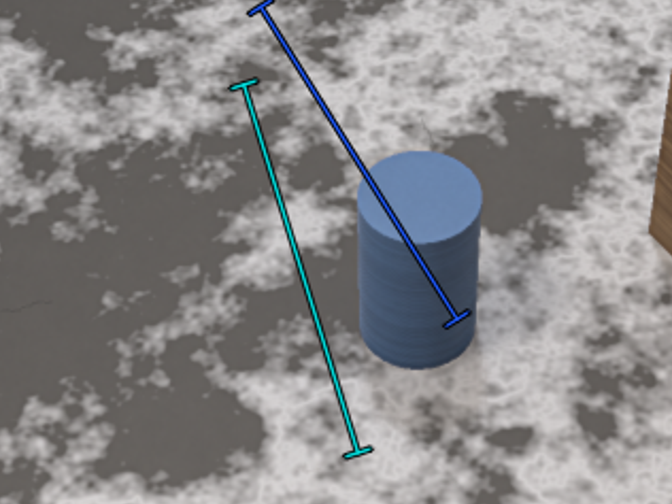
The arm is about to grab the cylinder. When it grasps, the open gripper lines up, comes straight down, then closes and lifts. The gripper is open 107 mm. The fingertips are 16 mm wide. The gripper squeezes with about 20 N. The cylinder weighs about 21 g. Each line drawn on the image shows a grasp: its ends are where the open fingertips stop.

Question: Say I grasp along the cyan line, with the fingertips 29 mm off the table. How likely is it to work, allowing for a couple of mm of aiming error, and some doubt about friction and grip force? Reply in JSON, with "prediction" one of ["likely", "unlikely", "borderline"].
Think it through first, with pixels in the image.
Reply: Open fingertips: (243, 84) and (357, 452)
Way in: clear.
Between the pads: nothing. They close 5 mm to the side of it.
Answer: {"prediction": "unlikely"}
